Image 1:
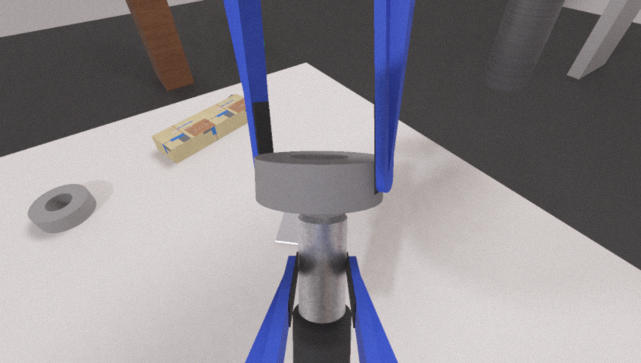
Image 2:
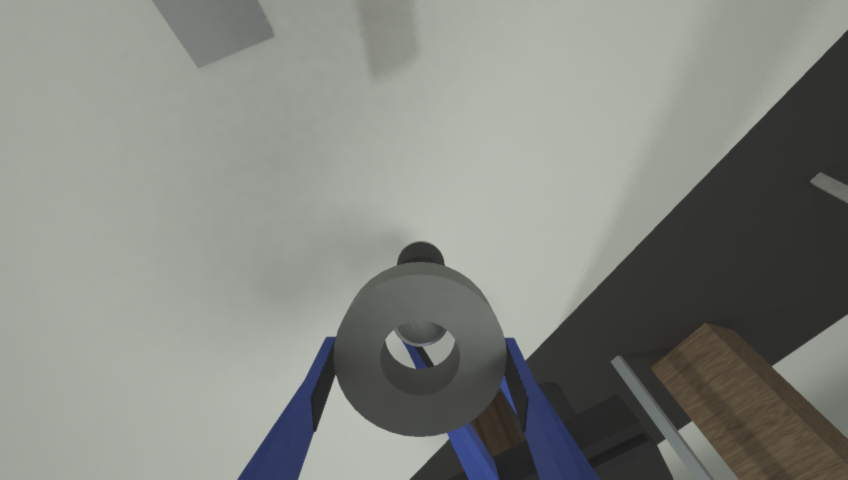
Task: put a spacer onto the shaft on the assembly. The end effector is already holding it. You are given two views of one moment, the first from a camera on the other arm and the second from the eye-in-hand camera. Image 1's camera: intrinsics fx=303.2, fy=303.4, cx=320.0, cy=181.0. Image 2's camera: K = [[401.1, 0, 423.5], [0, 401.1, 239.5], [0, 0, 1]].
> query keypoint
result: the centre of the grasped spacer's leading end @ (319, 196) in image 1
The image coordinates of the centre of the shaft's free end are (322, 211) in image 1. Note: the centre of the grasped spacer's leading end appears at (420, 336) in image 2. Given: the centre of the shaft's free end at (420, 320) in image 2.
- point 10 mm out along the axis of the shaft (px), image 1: (322, 189)
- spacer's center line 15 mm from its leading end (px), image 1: (319, 161)
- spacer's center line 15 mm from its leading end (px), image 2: (420, 355)
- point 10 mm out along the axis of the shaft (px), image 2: (420, 331)
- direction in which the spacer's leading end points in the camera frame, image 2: [-0.01, -0.16, 0.99]
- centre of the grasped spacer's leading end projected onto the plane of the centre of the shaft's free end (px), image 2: (420, 328)
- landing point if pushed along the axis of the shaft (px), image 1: (319, 213)

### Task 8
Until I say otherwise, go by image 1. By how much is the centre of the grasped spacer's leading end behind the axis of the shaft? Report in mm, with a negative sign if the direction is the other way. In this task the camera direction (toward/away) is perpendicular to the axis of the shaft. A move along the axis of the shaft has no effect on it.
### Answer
-2

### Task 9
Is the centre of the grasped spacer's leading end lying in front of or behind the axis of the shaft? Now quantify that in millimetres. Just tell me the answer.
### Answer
in front, 2 mm
